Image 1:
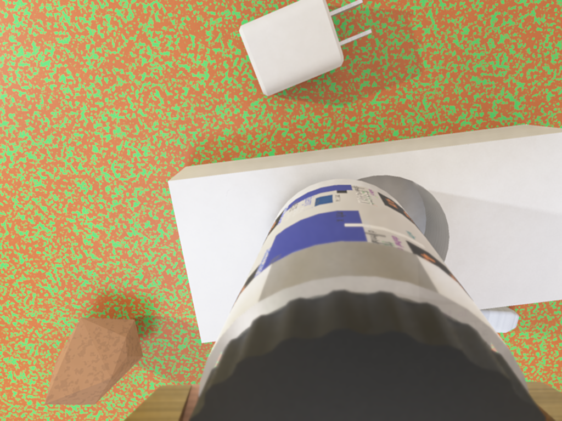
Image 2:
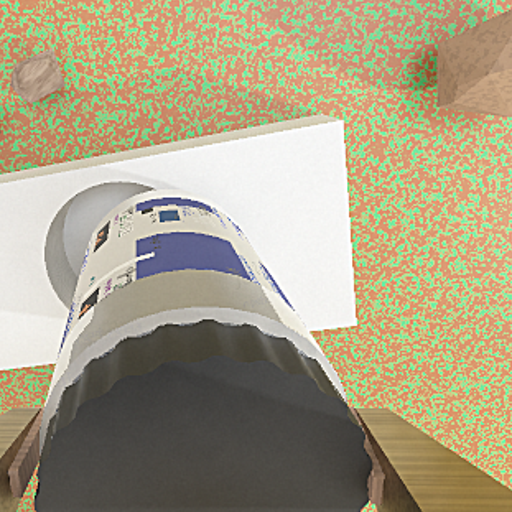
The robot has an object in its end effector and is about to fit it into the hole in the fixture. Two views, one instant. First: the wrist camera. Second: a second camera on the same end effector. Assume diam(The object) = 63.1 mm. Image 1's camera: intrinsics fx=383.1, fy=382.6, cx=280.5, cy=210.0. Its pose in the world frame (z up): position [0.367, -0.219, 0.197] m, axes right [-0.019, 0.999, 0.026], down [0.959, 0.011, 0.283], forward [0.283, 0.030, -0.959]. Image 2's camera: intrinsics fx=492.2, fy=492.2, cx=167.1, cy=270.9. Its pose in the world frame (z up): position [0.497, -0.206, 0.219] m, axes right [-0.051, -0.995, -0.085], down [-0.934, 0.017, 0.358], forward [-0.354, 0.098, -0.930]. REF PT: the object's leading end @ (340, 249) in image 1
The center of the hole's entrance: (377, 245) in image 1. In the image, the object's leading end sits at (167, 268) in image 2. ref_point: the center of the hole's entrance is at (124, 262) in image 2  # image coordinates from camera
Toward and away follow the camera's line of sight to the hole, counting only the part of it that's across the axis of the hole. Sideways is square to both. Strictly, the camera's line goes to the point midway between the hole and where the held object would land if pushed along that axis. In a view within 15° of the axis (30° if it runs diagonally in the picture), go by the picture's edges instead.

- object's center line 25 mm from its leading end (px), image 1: (342, 272)
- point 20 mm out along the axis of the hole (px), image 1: (390, 264)
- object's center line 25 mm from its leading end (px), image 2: (171, 295)
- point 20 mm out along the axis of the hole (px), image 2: (115, 281)
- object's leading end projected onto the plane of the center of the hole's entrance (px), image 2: (168, 263)
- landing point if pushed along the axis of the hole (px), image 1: (338, 244)
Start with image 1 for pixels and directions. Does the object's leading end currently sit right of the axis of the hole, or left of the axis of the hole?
left
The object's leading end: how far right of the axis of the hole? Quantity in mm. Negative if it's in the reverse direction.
-14.7
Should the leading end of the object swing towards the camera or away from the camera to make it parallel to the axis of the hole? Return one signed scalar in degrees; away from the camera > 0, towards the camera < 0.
-5.8
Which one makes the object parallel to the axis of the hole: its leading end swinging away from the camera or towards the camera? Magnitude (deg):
5.8° towards
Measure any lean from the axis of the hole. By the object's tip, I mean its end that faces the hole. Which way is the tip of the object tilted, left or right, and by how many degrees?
Right, 6.3 degrees
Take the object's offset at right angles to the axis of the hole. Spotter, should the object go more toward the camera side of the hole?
No
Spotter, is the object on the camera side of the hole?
Yes
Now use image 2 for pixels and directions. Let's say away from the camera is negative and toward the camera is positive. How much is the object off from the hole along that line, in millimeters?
+6.3 mm
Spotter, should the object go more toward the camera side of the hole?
No
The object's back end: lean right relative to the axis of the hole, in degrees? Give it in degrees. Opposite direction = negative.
8.3
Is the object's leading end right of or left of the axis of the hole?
right
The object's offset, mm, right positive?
16.6 mm
